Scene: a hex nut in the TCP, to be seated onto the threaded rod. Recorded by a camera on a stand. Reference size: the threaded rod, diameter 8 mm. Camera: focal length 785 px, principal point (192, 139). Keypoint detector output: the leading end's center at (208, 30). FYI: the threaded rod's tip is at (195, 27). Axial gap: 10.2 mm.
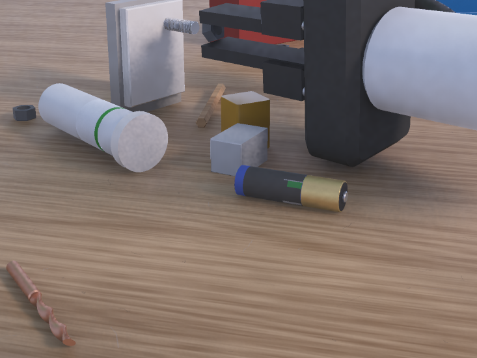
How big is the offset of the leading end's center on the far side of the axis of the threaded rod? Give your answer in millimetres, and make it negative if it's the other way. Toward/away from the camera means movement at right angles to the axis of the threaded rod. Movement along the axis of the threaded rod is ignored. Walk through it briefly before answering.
Leading end at (208, 30), threaded rod at (195, 27)
Gap along the axis ≈ 10.2 mm
Pushed straight on, it lands at (196, 28)
Its miss has a component of 1.0 px farther from the camera
Scale that way ≈ 1.14 px/mm
Offset = 1.0 / 1.14 = 0.9 mm
Final answer: 0.9

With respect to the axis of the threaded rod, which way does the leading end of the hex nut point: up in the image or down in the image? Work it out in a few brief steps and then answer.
Leading end at (208, 30)
10 mm back along its center line: (221, 26)
If it were straight, that would be at (220, 32)
The difference has a component of 6.0 px up in the image
At about 1.72 px/mm, that's 6.0 / 1.72 = 3.5 mm
Its back end leans asin(3.5 / 10) = 20° that way, so its leading end points down in the image
Final answer: Down

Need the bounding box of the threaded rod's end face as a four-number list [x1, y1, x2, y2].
[190, 21, 199, 34]

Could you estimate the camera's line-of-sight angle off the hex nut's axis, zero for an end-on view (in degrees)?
55°

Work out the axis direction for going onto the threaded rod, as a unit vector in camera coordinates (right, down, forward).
[-0.71, -0.21, 0.67]

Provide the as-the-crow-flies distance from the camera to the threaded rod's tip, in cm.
47.8 cm

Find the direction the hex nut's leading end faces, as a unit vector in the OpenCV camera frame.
[-0.77, 0.14, 0.62]
